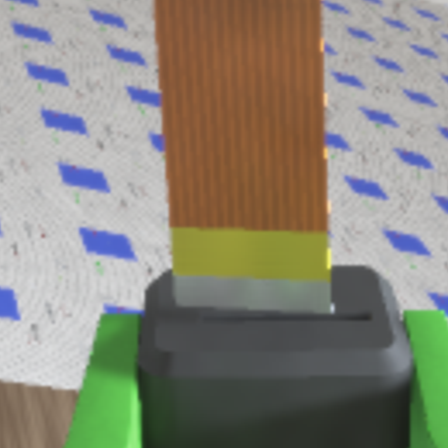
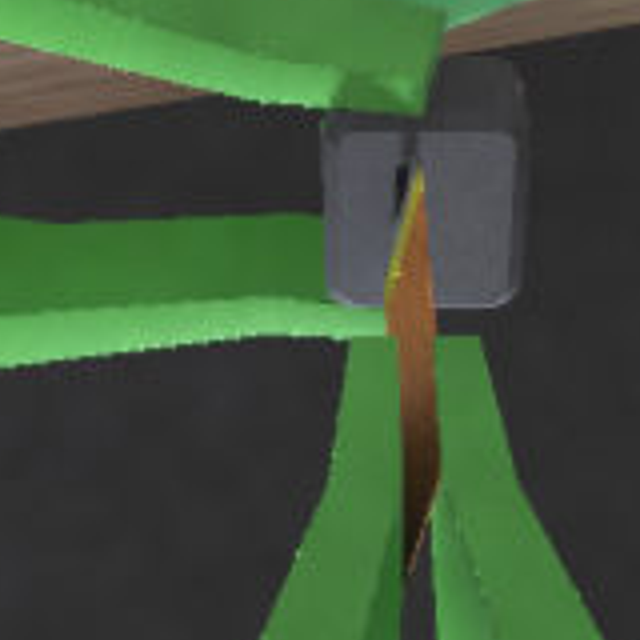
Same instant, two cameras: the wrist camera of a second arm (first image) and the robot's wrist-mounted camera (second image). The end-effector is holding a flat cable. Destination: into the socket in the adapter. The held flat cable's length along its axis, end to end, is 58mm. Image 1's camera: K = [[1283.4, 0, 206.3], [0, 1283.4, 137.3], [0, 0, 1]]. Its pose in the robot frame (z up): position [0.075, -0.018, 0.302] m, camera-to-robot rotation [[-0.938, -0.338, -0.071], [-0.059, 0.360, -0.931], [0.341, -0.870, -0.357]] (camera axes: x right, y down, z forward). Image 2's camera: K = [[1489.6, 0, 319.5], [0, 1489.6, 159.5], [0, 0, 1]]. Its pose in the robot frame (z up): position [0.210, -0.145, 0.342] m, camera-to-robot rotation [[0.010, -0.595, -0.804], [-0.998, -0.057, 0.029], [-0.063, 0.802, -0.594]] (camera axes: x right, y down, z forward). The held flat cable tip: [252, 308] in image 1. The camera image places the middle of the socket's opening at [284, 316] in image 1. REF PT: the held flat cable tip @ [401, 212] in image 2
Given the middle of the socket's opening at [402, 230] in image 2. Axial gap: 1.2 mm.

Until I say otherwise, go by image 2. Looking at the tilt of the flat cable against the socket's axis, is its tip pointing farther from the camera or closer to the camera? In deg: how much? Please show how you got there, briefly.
If it were straight, the flat cable would be seen about 34° from end-on
It's seen about 32° from end-on
Its rear end leans 34 - 32 = 2° closer to the camera, so its tip points farther from the camera
Answer: farther, 2 degrees
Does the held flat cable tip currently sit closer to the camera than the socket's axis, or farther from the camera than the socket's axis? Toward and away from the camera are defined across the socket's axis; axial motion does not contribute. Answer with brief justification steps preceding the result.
Image 2: tip at [401, 212], socket at [402, 230]
Image 1: tip at [252, 308], socket at [284, 316]
Let g be the gap along the axis, d the offset away from image 2's camera, and s the offset to the right in image 2
s ≈ -0.1 mm
In image 2 it looks -2.4 mm out along the axis: 0.57 g + 0.82 d = -2.4
In image 1 it looks 0.9 mm out along the axis: 0.89 g + 0.04 d + 0.45 s = 0.9
Solving: g = 1.2 mm, d = -3.8 mm
Answer: closer
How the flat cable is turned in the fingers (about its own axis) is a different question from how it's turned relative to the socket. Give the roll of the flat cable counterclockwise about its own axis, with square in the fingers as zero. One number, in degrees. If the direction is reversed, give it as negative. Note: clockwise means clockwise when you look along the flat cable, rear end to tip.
-13
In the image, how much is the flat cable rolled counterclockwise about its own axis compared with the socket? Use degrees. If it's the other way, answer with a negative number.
-13
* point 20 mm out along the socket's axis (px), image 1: [285, 155]
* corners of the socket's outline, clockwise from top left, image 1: [201, 314], [368, 312], [369, 318], [200, 320]
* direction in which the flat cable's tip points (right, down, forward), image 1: [0.06, 0.95, 0.32]
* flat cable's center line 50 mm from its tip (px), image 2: [418, 478]
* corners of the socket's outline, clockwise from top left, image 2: [397, 167], [409, 167], [407, 290], [396, 290]
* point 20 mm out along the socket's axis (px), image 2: [406, 327]
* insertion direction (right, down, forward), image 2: [0.02, -0.53, 0.84]
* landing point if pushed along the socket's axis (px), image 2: [401, 206]
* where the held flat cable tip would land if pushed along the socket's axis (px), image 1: [252, 318]
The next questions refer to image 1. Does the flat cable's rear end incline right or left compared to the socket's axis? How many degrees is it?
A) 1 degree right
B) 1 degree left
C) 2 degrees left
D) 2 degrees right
C
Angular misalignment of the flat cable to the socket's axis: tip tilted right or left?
right
